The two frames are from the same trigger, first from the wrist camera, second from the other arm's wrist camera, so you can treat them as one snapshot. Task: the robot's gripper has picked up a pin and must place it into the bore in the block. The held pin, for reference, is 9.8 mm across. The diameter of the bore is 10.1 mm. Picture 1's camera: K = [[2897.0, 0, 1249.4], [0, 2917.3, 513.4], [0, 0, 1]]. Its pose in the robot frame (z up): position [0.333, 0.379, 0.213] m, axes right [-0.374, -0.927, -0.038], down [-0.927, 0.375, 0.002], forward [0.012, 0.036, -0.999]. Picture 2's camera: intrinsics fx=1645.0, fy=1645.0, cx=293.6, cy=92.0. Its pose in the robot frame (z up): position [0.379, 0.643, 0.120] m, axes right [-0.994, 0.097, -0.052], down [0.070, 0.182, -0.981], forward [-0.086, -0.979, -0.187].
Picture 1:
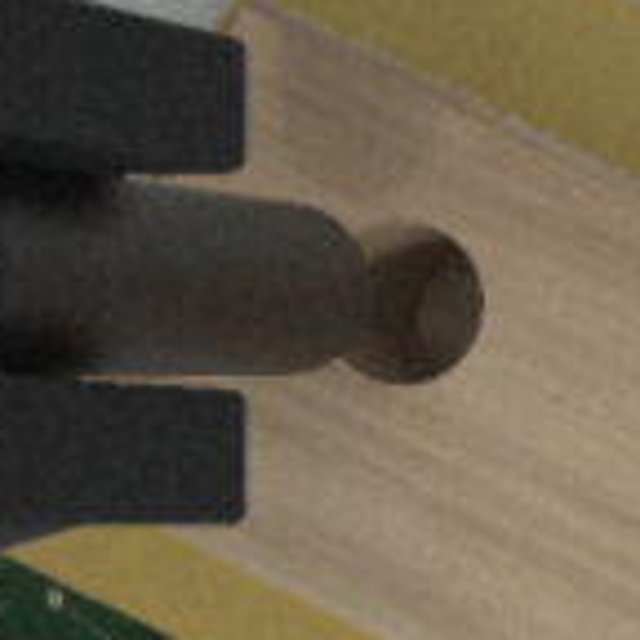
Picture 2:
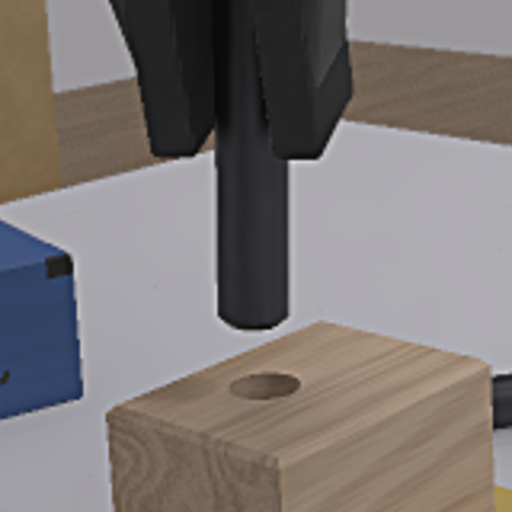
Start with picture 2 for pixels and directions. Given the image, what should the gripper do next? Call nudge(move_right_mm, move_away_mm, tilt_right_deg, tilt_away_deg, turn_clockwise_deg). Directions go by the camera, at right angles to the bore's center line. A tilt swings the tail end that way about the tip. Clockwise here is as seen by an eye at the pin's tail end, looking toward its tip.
nudge(1.0, 2.7, -3, 1, 0)
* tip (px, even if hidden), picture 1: (294,289)
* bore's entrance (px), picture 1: (402,303)
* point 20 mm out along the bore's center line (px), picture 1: (280,276)
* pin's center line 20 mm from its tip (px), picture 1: (149,279)
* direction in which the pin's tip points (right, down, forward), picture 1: [0.04, -0.05, 1.00]
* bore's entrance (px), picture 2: (264,386)
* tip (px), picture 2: (253,321)
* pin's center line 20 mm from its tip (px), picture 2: (252,177)
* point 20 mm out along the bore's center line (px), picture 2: (256,245)
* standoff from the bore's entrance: 10.3 mm
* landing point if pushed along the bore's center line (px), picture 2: (258,393)
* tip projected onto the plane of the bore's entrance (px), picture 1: (356,302)
